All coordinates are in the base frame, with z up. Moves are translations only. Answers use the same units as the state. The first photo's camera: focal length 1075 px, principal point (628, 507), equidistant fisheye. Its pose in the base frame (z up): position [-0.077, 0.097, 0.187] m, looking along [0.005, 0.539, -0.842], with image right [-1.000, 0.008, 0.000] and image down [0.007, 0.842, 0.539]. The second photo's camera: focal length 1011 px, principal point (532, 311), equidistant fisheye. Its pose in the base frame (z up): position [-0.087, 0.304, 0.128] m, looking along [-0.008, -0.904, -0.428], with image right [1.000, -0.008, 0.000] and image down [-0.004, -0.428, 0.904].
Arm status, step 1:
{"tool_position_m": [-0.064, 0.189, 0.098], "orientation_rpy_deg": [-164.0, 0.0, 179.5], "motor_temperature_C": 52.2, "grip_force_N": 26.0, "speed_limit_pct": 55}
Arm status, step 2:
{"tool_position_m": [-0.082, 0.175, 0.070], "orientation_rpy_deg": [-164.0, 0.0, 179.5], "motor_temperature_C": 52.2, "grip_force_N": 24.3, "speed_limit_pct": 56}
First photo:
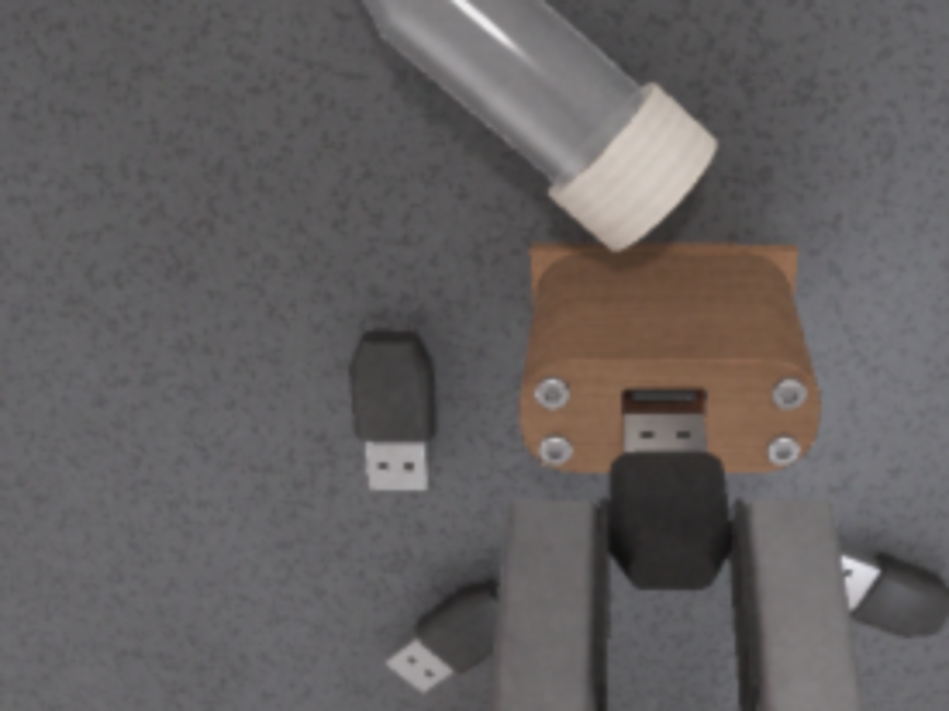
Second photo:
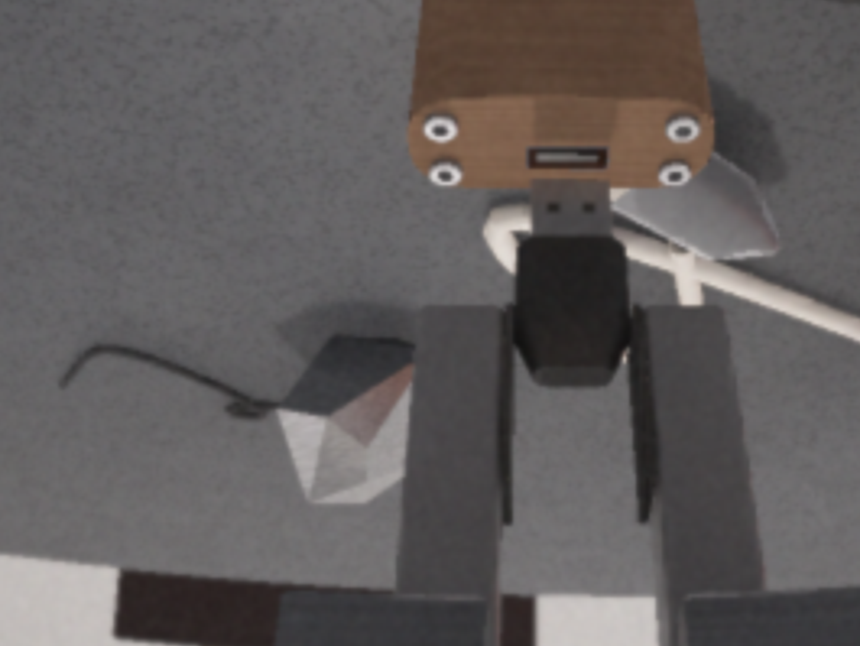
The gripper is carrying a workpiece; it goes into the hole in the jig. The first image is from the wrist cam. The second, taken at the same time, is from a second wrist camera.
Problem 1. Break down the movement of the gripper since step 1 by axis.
[-0.018, -0.014, -0.028]

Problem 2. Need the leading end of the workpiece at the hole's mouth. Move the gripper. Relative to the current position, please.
[0.000, -0.001, -0.006]
